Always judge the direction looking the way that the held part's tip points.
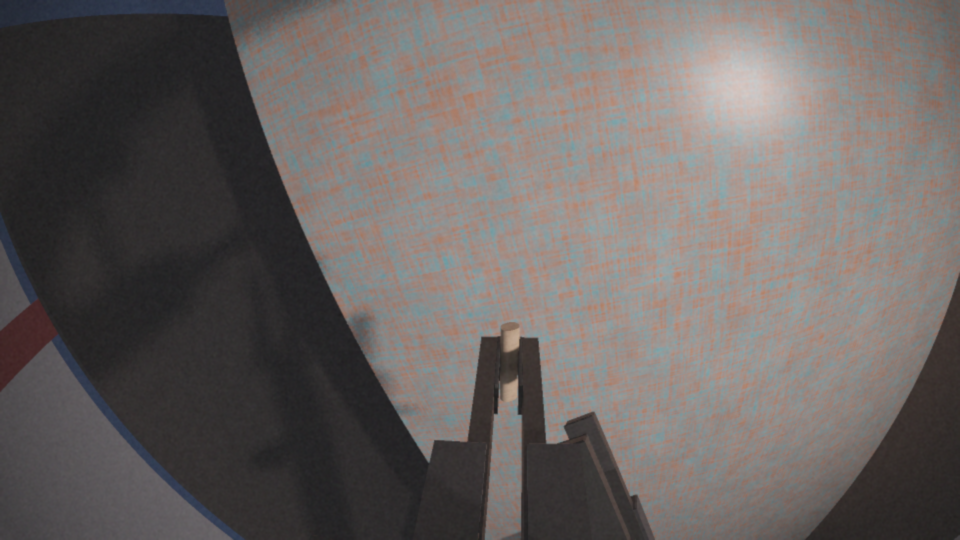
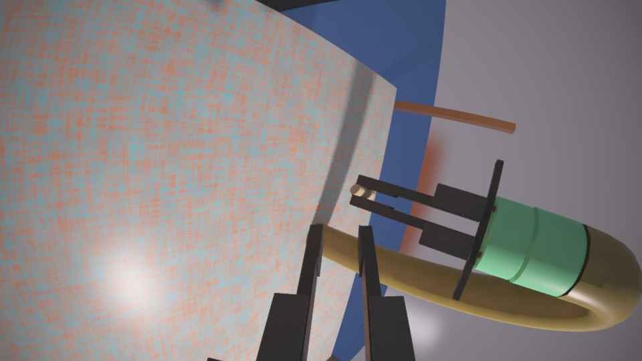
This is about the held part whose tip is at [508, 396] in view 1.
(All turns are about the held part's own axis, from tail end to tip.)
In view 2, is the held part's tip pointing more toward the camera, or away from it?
Toward
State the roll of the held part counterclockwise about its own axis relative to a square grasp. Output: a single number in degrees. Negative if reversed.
28
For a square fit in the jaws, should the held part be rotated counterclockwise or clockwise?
Clockwise
